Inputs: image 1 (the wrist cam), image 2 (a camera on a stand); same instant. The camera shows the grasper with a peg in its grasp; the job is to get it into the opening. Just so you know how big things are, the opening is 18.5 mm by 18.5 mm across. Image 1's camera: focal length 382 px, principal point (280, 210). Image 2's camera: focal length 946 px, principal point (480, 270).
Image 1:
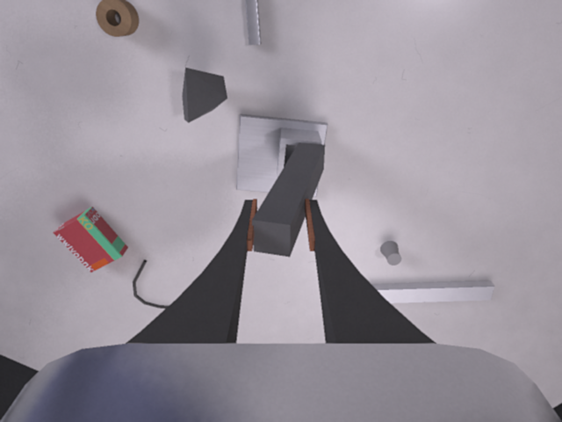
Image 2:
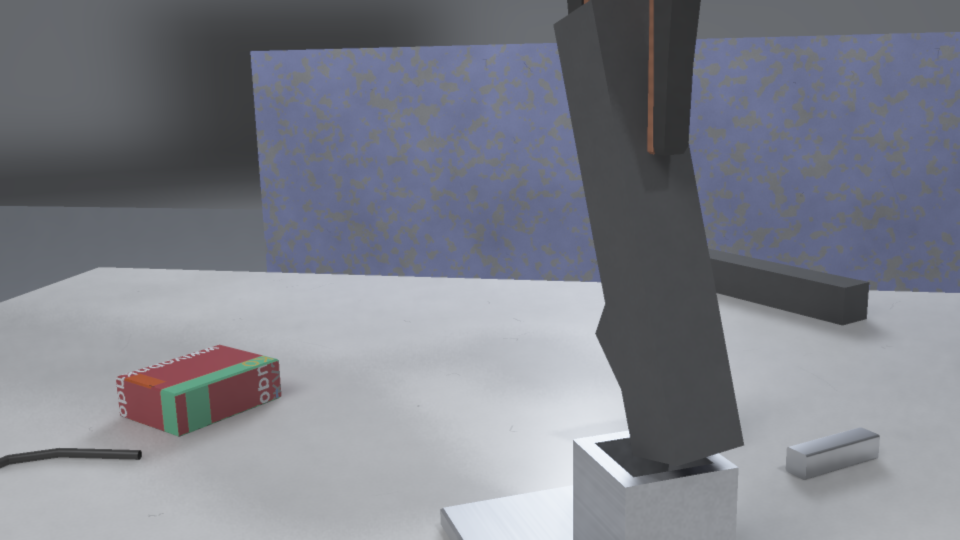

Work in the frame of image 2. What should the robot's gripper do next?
Swing the peg's rear end 11° to the right and 10° nearer to the camera, pivoting on its leading end. Roll it 6° clockwise, as seen from its rear end. Move the peg 0.0071 m to the left and 0.0041 m further from the camera. Then slide it straight in.
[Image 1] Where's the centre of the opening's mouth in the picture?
(299, 159)
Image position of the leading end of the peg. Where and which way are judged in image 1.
(311, 156)
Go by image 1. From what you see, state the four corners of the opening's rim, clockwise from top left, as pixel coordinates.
(285, 144), (315, 147), (311, 174), (282, 172)
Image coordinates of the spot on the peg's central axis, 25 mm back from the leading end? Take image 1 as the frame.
(303, 172)
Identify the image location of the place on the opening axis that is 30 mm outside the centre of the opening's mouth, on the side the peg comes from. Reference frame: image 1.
(301, 177)
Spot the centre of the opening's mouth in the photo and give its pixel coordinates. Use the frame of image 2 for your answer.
(652, 452)
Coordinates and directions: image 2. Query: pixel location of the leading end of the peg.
(687, 450)
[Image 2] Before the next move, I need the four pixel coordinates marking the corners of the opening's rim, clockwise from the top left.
(593, 442), (669, 430), (714, 463), (633, 477)
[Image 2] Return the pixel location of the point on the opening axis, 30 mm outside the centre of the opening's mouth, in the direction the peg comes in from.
(654, 315)
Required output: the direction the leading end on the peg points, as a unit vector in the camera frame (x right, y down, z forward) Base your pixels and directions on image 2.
[0.18, 0.98, 0.01]
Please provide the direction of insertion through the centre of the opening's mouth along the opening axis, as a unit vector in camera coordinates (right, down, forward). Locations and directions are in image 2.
[0.02, 0.98, 0.22]
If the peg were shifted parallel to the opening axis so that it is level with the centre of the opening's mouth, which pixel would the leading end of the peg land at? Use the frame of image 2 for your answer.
(687, 463)
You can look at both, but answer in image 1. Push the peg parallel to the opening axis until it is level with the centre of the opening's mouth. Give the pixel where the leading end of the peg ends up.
(311, 154)
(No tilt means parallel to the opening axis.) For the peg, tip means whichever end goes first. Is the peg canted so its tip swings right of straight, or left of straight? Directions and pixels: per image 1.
Right
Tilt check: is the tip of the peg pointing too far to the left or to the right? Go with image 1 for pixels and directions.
right
